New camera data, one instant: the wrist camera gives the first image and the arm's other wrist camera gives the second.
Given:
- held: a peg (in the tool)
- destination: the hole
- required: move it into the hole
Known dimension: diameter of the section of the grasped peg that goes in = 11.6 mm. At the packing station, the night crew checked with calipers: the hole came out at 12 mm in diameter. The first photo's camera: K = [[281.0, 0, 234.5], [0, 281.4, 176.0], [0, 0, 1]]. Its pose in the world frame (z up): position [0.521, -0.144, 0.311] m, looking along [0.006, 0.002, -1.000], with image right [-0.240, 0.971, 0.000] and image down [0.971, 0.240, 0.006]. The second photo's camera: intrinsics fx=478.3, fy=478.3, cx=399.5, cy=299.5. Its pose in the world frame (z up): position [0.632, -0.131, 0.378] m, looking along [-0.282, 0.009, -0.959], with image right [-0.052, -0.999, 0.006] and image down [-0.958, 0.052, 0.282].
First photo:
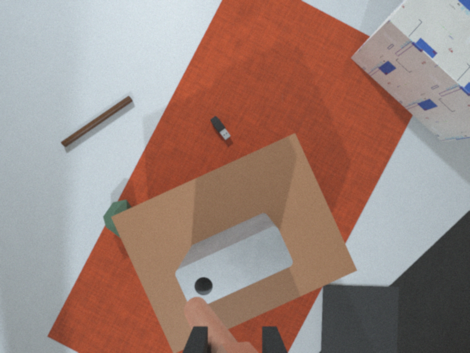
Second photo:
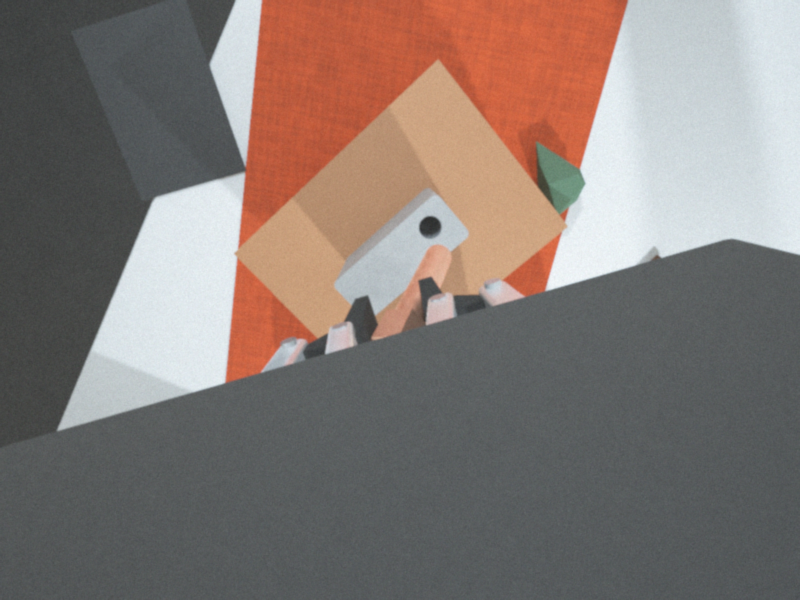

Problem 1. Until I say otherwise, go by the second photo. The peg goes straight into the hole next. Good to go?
No. Tilt the peg's tail end 15° right and 13° up in the image, pivoting on its leading end. Shift the peg 0.7 mm left and 6.6 mm up in the image. Then guide it straight in.
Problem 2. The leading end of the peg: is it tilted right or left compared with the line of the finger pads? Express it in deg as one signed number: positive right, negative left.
19
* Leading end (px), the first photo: (195, 309)
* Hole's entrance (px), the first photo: (203, 286)
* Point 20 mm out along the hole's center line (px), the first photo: (199, 299)
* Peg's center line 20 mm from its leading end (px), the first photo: (204, 323)
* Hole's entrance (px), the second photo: (430, 227)
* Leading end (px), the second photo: (438, 256)
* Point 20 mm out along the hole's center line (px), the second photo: (433, 233)
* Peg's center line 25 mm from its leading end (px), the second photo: (426, 282)
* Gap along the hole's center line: 44.8 mm
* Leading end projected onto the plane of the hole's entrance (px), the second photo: (431, 240)
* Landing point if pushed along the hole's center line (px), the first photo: (205, 276)
